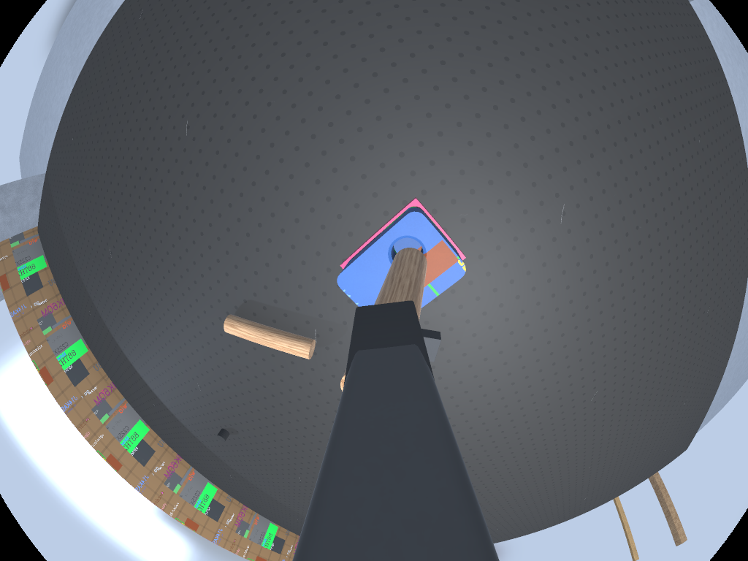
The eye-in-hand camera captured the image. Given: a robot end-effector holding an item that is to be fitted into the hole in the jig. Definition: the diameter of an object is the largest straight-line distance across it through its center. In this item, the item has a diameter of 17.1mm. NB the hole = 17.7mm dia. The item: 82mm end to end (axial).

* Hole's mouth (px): (407,254)
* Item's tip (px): (410,263)
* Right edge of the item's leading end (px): (427,265)
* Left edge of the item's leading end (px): (393,261)
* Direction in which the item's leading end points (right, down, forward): [0.21, -0.45, 0.87]
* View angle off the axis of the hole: 16.5°
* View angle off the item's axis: 24.1°
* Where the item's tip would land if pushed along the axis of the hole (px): (410,257)
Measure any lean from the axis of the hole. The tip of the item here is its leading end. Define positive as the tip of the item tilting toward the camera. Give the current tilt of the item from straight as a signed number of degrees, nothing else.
5.3
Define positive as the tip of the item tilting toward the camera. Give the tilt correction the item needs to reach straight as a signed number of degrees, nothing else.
-5.3
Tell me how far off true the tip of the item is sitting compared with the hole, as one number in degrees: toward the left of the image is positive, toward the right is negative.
-5.3°
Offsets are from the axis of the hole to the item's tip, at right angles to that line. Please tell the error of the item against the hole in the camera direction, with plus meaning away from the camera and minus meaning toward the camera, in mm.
+2 mm
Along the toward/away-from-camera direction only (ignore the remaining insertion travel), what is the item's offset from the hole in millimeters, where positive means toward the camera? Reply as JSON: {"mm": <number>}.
{"mm": -2}
